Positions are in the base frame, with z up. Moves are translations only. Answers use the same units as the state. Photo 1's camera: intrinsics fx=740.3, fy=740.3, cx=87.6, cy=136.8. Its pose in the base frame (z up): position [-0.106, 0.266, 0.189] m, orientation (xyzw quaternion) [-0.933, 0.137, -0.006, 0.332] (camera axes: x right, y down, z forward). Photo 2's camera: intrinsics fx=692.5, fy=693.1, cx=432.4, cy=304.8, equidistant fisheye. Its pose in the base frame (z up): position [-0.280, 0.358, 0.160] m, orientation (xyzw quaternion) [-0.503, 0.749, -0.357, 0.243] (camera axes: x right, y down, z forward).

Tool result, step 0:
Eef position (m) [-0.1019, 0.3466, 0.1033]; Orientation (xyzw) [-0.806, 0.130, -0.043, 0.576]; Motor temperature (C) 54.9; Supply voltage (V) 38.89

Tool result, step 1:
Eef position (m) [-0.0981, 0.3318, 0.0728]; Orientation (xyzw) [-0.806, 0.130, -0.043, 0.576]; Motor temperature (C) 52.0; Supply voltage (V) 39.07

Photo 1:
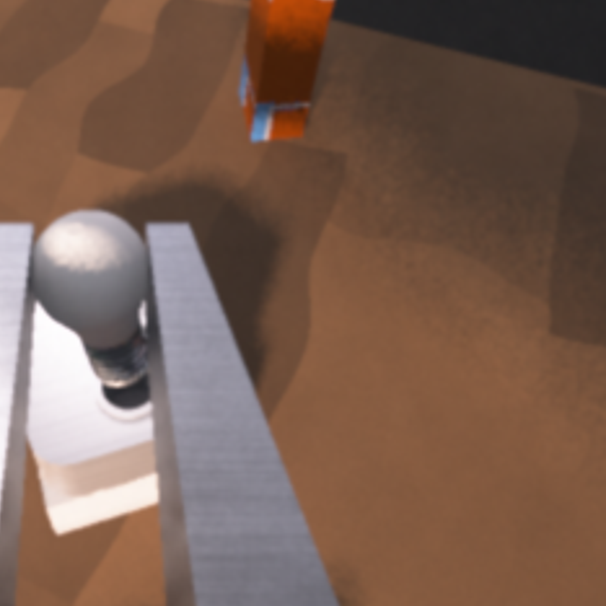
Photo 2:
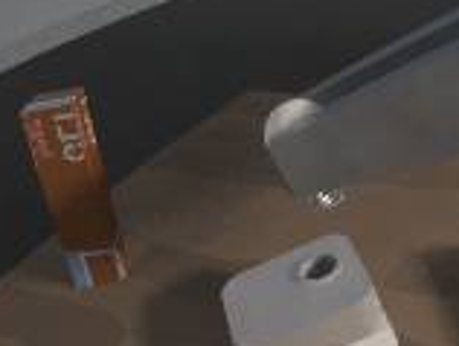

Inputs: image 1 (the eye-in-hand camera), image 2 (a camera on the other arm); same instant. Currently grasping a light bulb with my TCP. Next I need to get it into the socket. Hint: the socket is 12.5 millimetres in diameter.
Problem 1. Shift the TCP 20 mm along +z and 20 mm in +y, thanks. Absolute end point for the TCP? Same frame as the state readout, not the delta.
[-0.0981, 0.3518, 0.0928]
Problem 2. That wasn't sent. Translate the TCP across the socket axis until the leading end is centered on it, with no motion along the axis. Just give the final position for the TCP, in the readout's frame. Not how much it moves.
[-0.0963, 0.3419, 0.0705]
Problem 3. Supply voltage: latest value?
39.07 V
